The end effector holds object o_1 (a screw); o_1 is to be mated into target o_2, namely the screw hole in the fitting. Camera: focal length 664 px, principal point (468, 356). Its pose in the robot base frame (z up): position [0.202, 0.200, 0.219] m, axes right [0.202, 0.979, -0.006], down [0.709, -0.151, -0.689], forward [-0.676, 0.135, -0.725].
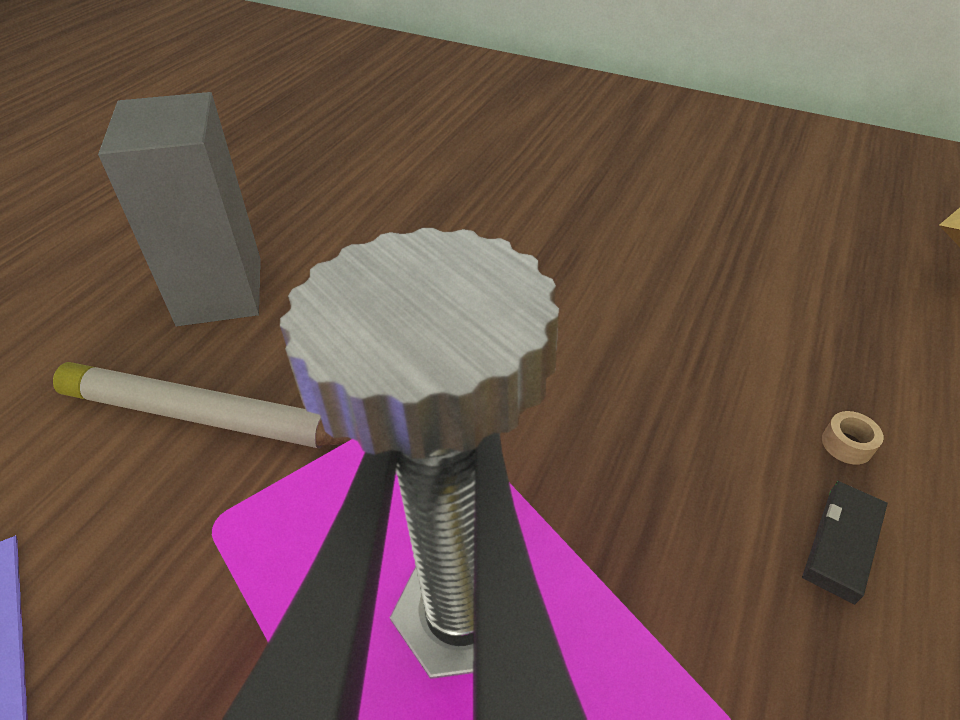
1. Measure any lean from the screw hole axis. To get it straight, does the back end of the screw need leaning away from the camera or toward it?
Toward the camera
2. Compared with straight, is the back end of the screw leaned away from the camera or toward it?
Away from the camera
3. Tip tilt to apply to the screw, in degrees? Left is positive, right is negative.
+2°
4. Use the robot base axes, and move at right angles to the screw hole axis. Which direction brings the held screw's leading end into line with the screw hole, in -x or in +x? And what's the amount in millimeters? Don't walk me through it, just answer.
-x, 4 mm
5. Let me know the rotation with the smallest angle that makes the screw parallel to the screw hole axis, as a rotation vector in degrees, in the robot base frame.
[-2, 4, 0]
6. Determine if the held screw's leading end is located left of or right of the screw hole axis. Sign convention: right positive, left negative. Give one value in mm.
0
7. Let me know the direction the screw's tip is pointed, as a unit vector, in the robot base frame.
[0.07, 0.03, -1.00]
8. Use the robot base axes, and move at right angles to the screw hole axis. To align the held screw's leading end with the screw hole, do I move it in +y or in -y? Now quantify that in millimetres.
+y, 1 mm
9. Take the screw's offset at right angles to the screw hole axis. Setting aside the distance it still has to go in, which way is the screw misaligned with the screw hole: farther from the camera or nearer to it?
Nearer
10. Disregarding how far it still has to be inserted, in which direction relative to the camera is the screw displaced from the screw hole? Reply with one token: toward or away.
toward
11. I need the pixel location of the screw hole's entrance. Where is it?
(460, 607)
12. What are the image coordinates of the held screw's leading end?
(458, 603)
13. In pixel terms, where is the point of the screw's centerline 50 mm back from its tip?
(440, 466)
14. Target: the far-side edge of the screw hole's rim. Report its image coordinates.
(458, 573)
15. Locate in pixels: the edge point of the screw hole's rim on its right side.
(495, 605)
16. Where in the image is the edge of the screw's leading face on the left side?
(426, 605)
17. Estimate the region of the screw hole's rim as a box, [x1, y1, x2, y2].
[424, 573, 495, 643]
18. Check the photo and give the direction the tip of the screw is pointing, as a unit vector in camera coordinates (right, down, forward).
[0.05, 0.73, 0.68]
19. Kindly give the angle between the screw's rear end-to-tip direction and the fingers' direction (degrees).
76°
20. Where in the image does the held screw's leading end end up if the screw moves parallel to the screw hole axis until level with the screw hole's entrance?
(459, 623)
